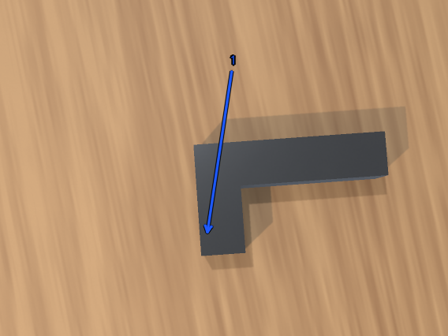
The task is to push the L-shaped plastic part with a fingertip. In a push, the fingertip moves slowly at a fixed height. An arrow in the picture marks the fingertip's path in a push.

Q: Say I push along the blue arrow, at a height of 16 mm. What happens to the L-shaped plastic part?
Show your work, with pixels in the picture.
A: The push goes from (231, 71) to (207, 232).
In the picture, it goes mostly down.
The center of mass is at (270, 177).
The push's line passes left of the center of mass.
Pushing down, left of the center of mass, turns it counterclockwise.
Answer: It slides, and turns counterclockwise by about 45° (seen from above).
